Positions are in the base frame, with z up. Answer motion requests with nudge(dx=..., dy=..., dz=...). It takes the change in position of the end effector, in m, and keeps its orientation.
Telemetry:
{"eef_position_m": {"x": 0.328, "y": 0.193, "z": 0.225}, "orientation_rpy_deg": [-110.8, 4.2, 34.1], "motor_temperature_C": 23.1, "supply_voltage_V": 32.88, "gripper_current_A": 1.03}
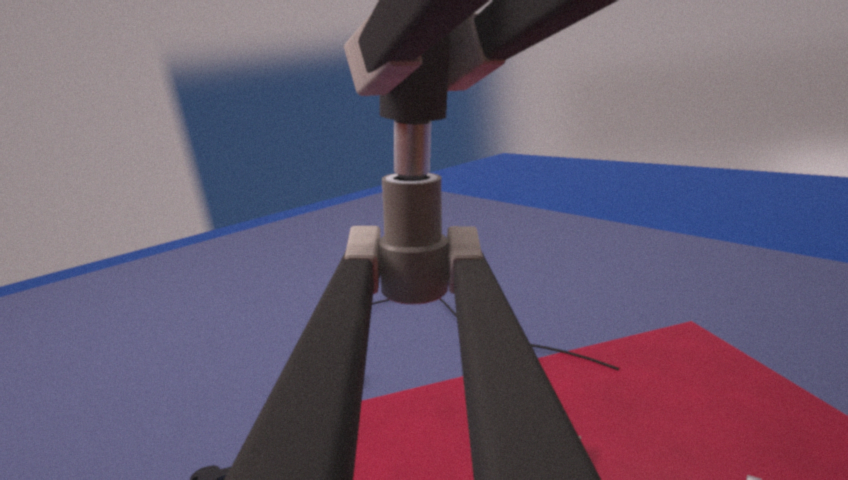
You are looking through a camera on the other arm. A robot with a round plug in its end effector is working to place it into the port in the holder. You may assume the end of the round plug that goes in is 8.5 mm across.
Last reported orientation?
[-110.8, 4.2, 34.1]

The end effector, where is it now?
{"x": 0.328, "y": 0.193, "z": 0.225}
